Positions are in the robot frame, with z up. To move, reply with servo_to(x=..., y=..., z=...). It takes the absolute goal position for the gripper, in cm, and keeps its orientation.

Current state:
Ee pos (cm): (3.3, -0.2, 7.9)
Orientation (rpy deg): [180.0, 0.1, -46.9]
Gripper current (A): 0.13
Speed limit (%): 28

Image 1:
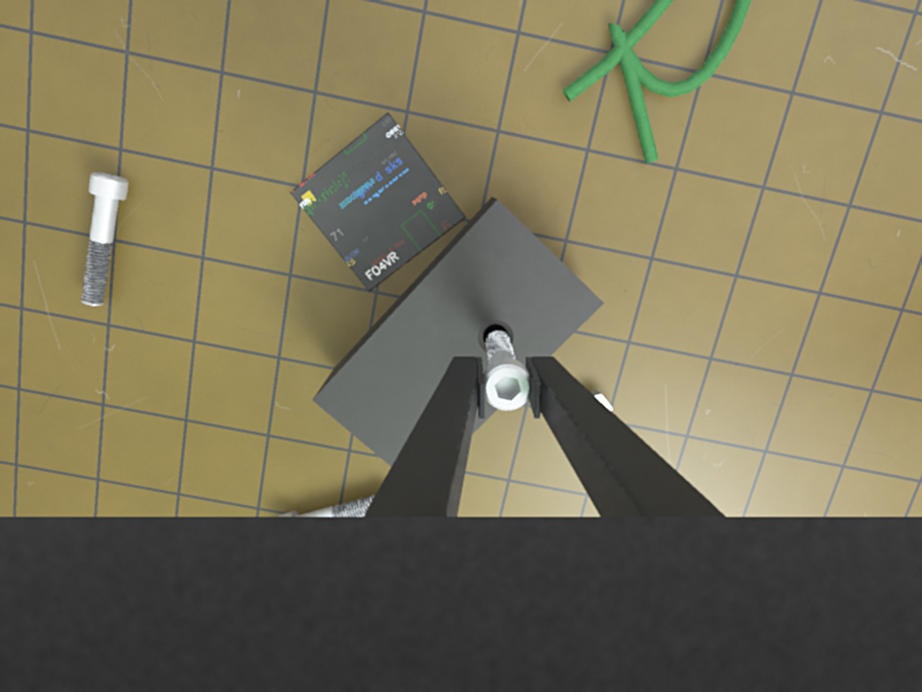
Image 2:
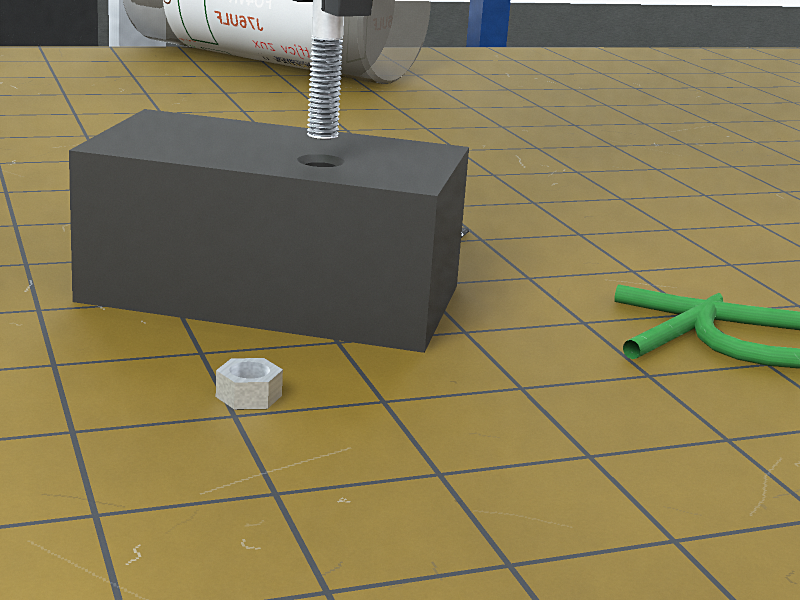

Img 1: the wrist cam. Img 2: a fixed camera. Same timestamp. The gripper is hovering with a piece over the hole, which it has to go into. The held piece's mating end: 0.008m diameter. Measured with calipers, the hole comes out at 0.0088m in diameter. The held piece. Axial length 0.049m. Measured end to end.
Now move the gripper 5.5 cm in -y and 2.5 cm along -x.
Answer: servo_to(x=0.8, y=-5.7, z=7.9)
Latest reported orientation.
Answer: [180.0, 0.1, -46.9]
